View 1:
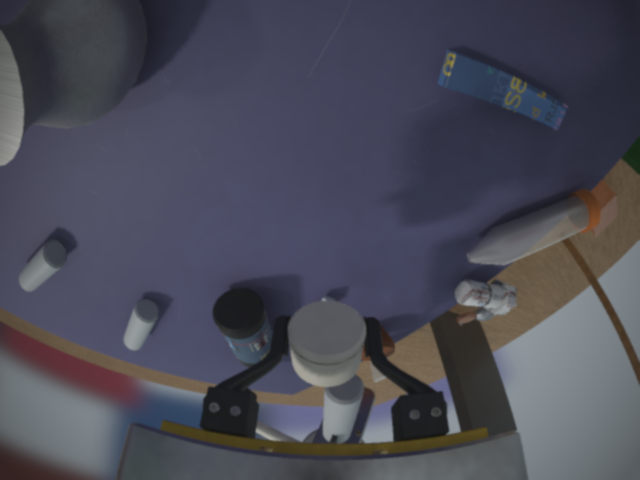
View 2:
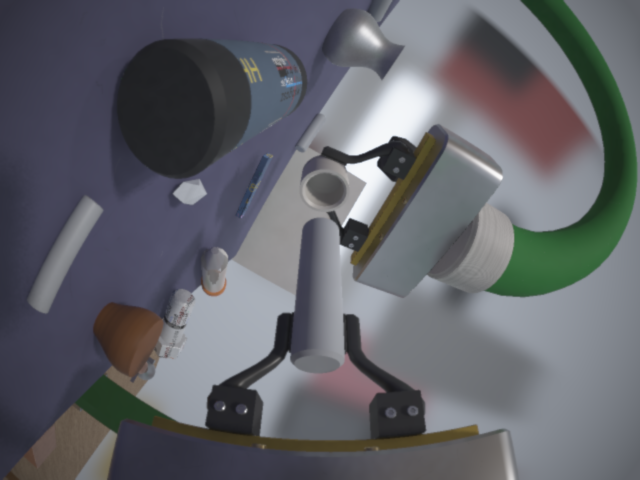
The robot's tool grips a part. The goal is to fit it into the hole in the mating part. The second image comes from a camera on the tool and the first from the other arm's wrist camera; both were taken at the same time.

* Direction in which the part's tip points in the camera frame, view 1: [0.00, -0.84, -0.55]
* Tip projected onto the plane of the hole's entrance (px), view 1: (348, 360)

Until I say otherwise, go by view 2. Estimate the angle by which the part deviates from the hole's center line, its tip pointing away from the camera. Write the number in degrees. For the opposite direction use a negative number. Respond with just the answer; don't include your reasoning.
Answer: 1

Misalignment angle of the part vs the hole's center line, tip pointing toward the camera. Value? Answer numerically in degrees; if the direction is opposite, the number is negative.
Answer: -1
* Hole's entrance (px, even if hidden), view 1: (326, 357)
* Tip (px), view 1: (344, 385)
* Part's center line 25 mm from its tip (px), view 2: (319, 260)
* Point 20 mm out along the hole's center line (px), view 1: (325, 376)
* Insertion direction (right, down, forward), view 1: [0.00, -0.84, -0.55]
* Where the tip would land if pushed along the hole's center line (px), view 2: (321, 204)
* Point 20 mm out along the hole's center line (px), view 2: (324, 209)
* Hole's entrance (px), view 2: (324, 191)

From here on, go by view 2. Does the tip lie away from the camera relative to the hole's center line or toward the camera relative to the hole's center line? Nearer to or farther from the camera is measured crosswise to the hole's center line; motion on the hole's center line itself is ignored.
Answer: Away
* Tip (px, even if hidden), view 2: (320, 230)
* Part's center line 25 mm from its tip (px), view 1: (341, 403)

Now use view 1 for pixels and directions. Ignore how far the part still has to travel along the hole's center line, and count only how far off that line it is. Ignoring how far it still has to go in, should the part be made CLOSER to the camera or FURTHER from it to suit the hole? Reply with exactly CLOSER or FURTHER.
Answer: FURTHER
